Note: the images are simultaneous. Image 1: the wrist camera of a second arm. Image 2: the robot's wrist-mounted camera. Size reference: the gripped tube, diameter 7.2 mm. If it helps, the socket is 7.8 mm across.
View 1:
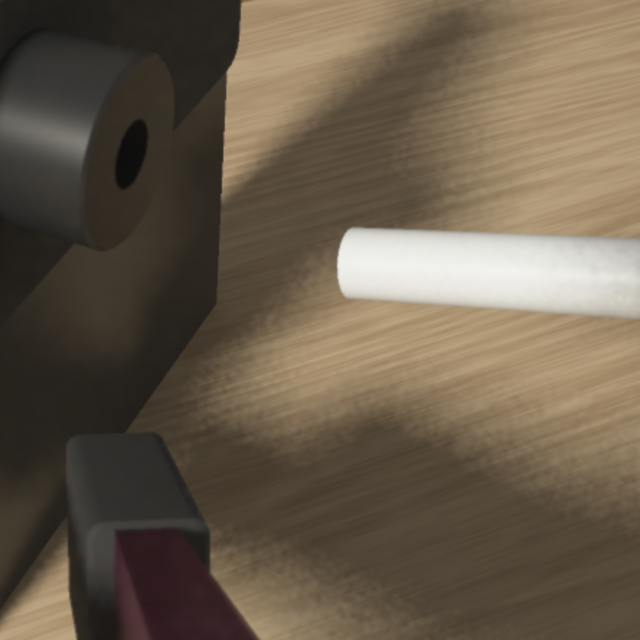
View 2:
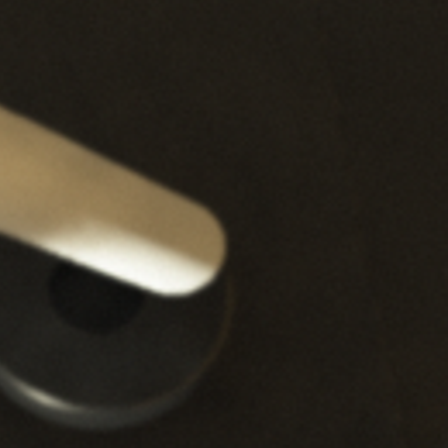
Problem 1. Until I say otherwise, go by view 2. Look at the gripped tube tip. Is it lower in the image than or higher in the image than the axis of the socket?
Lower
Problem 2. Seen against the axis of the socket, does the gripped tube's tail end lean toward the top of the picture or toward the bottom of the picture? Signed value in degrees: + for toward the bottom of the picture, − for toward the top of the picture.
2
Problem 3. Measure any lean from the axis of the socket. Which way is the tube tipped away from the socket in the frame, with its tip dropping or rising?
rising
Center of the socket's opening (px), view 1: (131, 154)
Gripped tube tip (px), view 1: (352, 263)
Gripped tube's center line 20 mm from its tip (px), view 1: (560, 274)
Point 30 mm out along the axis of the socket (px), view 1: (407, 230)
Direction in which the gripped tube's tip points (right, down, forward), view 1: [-0.81, -0.06, 0.58]
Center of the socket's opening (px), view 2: (96, 290)
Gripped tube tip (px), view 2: (174, 246)
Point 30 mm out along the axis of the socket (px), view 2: (105, 229)
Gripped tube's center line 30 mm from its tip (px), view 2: (57, 195)
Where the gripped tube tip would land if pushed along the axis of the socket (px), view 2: (158, 296)
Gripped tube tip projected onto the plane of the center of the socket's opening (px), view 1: (127, 197)
